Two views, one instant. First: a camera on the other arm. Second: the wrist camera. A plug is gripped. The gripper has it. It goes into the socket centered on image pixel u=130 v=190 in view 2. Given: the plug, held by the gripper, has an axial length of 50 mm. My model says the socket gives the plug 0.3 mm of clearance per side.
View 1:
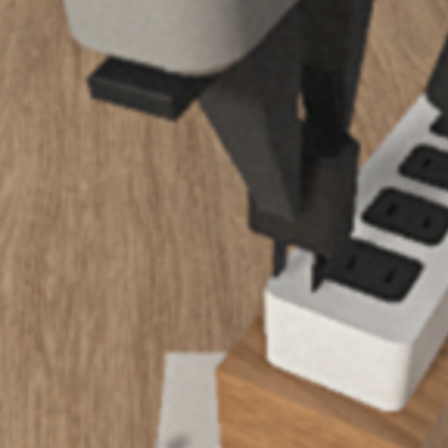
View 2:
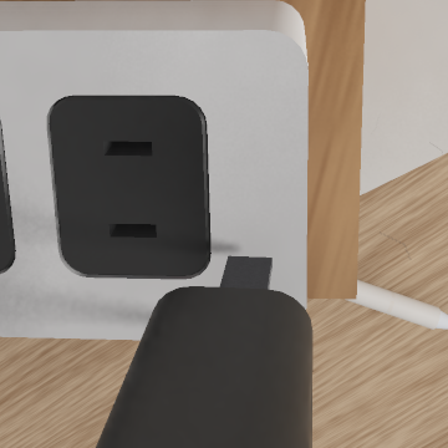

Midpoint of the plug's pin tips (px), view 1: (298, 280)
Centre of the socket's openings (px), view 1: (371, 268)
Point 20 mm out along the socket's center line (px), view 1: (376, 217)
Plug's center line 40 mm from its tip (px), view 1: (302, 166)
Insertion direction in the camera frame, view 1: [0.01, 0.71, 0.70]
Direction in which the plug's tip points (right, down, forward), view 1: [0.00, 0.74, 0.67]
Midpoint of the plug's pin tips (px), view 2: (251, 299)
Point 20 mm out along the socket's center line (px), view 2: (91, 259)
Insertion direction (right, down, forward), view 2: [0.06, -0.26, 0.96]
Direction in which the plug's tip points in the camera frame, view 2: [0.11, -0.27, 0.96]
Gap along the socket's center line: 2.0 mm
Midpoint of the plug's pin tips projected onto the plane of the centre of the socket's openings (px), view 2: (252, 291)
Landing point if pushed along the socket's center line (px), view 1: (298, 285)
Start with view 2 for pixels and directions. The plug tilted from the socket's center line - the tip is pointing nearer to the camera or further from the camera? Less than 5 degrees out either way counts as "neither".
neither
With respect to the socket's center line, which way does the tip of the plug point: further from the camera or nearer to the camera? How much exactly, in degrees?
Nearer, 1 degree
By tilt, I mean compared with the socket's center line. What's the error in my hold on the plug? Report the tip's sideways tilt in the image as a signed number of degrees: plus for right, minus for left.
3°
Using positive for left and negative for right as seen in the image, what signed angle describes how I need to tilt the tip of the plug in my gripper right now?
3°
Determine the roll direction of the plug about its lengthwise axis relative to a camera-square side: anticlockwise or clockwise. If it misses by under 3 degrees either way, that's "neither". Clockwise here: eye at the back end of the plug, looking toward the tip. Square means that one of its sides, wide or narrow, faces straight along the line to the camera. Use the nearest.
Anticlockwise
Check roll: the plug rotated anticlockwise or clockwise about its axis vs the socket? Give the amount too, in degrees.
0 degrees
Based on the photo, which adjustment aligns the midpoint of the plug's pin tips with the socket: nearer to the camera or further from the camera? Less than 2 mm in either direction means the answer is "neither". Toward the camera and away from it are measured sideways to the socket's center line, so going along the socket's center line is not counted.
Nearer
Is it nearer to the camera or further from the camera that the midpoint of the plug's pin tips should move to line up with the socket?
Nearer
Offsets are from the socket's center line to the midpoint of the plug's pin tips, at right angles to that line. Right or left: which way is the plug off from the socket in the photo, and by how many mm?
Right, 21.2 mm
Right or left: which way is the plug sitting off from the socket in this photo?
right
